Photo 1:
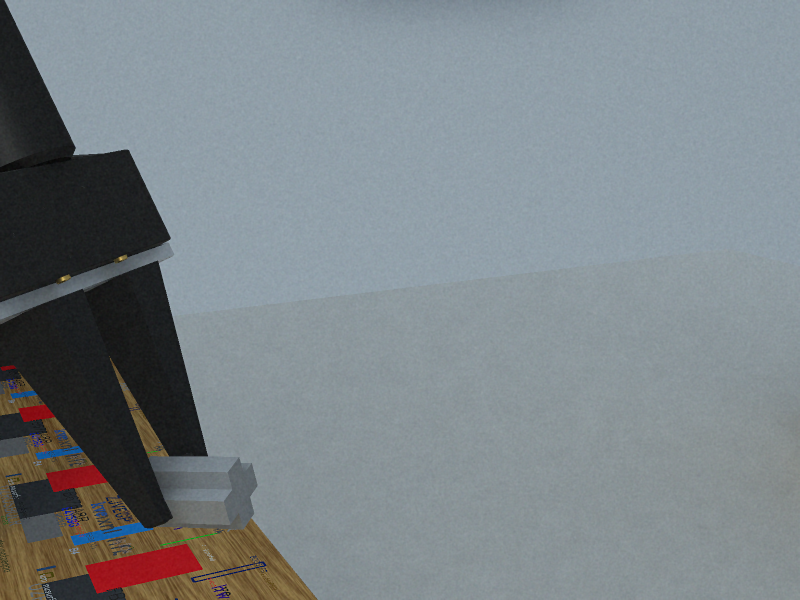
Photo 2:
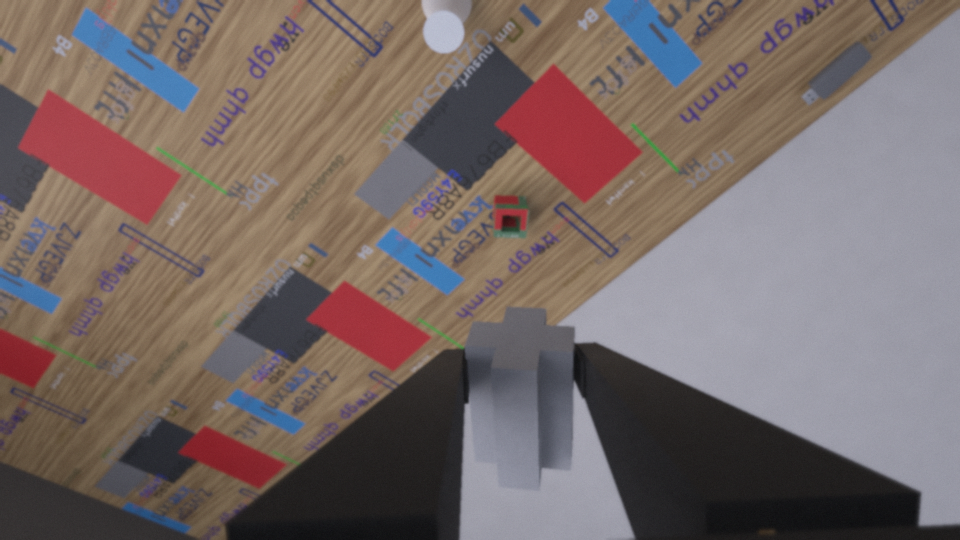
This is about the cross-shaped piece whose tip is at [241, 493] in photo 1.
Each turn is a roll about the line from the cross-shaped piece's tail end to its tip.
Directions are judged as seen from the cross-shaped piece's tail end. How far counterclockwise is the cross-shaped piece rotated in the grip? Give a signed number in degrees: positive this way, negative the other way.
-11
